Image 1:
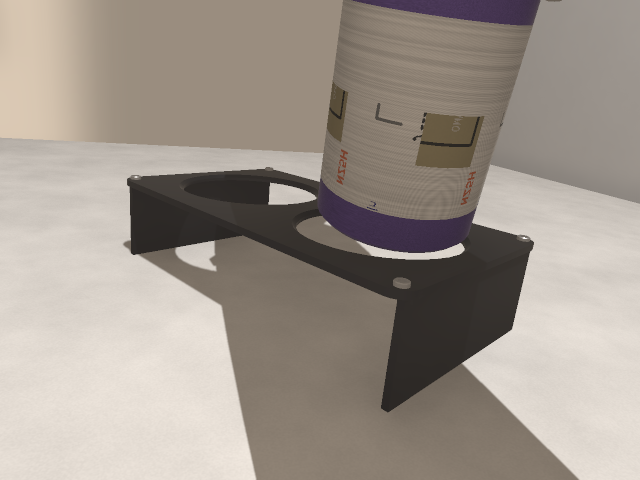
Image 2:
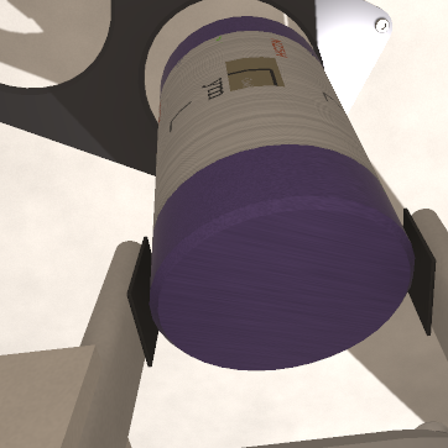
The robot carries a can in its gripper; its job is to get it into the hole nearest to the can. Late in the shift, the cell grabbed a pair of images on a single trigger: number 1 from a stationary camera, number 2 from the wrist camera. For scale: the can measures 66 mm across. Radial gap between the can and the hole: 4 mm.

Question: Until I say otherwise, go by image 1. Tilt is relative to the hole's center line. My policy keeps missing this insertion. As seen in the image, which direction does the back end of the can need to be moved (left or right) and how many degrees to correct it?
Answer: Left, 4 degrees
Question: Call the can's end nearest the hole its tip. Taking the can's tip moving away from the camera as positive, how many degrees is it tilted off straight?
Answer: 12°
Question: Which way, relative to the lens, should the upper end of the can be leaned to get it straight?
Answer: Away from the lens
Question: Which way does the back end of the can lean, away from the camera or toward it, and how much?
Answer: Toward the camera, 12 degrees.
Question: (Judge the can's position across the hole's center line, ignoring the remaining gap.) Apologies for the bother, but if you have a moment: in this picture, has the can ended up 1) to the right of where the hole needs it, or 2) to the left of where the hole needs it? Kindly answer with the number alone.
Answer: 1
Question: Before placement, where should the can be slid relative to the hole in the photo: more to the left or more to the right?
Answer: It should be slid more to the left.
